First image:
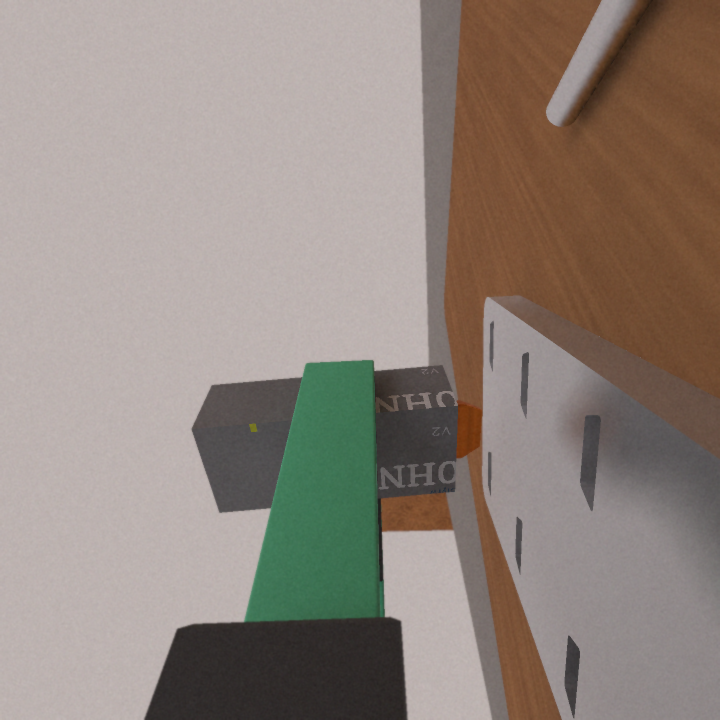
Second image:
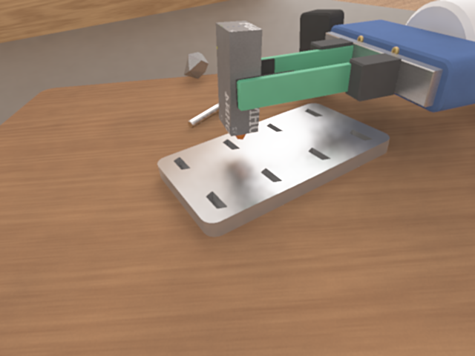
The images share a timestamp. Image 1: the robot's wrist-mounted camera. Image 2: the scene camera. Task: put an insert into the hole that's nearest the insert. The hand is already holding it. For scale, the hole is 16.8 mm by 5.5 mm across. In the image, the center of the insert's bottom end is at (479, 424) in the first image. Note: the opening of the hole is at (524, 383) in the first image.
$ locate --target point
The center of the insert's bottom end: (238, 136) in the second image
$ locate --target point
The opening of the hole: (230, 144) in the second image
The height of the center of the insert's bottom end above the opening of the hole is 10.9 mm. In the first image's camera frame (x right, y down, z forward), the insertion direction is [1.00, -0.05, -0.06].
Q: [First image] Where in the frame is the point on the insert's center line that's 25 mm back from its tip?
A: (378, 433)
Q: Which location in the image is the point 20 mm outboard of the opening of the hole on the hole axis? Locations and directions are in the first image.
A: (441, 386)
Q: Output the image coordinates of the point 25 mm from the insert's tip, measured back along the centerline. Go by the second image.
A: (238, 98)
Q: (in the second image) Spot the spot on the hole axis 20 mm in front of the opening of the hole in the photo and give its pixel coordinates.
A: (227, 118)
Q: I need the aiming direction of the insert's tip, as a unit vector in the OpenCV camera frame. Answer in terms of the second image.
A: [0.00, 0.82, 0.57]
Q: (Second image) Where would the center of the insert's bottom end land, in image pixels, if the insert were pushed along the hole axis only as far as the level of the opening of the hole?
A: (239, 150)
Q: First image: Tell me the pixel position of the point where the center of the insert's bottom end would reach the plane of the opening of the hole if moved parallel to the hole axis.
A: (523, 423)
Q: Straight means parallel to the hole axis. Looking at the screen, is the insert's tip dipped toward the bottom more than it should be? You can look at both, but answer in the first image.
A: No
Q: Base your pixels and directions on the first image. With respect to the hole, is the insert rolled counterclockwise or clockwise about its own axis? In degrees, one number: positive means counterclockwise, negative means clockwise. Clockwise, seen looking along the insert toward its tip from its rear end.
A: -14
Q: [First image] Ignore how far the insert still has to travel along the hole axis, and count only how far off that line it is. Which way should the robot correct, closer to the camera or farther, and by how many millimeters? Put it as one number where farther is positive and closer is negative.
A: -3.2 mm
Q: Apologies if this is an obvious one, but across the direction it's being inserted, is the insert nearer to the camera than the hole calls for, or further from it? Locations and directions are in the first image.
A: further
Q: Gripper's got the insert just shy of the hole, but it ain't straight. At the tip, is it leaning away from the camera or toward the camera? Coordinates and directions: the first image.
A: Away
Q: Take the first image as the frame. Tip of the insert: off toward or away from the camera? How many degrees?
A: Away, 4°
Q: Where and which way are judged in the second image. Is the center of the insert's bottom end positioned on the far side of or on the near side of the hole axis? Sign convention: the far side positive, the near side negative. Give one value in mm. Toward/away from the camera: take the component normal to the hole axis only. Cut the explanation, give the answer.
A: -8.6
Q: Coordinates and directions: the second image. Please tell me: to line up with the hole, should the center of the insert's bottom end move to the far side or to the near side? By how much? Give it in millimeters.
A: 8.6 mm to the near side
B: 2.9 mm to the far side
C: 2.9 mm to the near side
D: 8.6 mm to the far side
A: D
